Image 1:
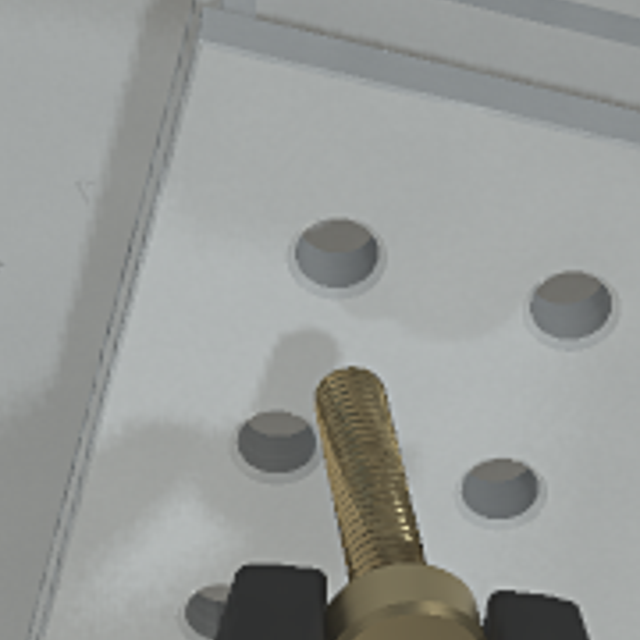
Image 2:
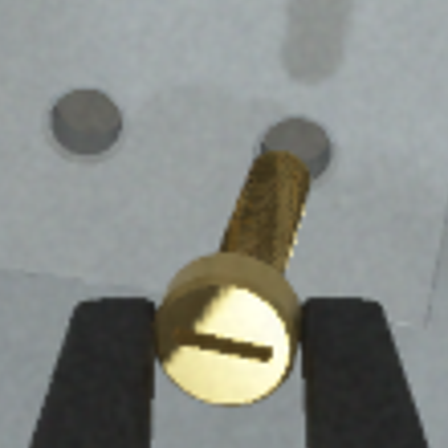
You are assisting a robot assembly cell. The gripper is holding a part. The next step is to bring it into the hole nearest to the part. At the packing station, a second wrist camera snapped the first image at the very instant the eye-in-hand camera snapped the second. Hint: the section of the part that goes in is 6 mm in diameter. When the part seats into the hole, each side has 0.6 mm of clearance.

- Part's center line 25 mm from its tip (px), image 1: (395, 606)
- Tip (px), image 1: (349, 394)
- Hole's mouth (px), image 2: (296, 154)

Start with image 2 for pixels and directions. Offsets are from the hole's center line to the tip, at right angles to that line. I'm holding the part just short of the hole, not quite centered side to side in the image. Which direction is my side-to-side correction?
Rightward.
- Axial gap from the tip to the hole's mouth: 14.1 mm

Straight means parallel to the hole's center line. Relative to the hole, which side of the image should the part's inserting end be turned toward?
Left

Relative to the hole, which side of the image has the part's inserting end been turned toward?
Right
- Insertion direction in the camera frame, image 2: [0.02, -0.29, 0.96]
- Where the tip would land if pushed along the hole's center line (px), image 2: (280, 119)
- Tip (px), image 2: (280, 178)
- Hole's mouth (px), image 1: (336, 258)
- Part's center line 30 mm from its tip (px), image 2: (225, 337)
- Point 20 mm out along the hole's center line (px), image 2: (296, 244)

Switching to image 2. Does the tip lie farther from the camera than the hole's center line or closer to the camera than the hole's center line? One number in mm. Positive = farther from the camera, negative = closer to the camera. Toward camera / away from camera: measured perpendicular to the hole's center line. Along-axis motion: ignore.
-3.8

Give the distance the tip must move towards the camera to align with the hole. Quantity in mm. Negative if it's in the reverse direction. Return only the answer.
-3.8
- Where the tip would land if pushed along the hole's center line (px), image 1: (349, 296)
